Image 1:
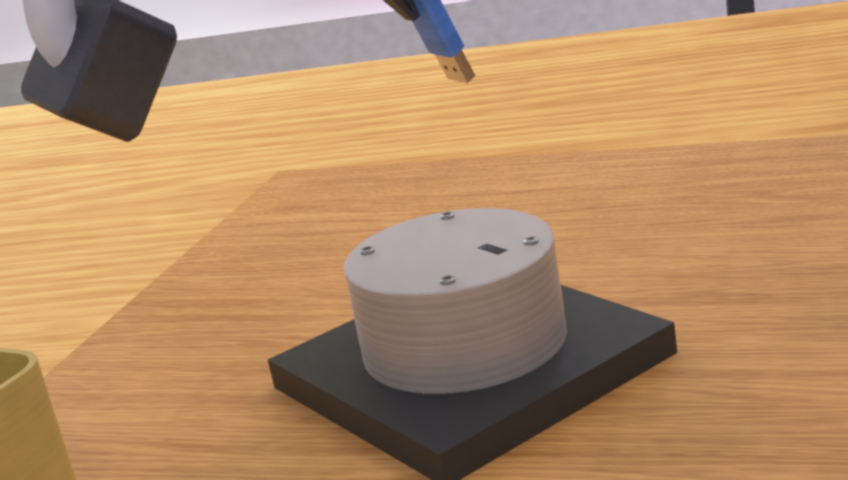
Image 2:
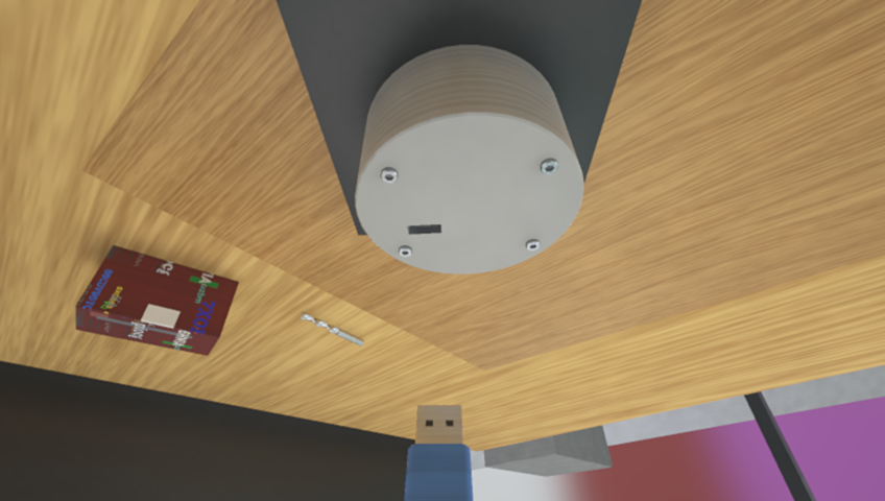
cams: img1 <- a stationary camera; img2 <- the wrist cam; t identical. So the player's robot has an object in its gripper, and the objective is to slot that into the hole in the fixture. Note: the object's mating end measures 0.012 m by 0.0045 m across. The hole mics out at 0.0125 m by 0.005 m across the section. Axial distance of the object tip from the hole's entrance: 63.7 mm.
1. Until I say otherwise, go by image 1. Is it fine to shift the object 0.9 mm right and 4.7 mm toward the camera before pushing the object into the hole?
Not yet. Tilt the object's rear end 17° right and 13° away from the camera, pivoting on its tip. Turn it 3° counterclockwise, as seen from its rear end. Then make that move, and guide it straight in.
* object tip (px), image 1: (461, 77)
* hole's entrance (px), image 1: (492, 249)
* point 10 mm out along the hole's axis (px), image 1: (488, 223)
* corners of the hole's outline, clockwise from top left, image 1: (476, 247), (486, 243), (508, 250), (498, 255)
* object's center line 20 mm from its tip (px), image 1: (436, 30)
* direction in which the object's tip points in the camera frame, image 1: [0.44, 0.73, 0.53]
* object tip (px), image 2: (439, 409)
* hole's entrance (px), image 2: (424, 229)
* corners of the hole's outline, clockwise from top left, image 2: (406, 225), (441, 224), (441, 233), (408, 234)
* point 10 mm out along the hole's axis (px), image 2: (424, 250)
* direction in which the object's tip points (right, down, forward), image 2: [0.00, -0.52, 0.85]
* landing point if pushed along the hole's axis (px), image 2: (436, 232)
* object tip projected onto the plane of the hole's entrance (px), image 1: (489, 244)
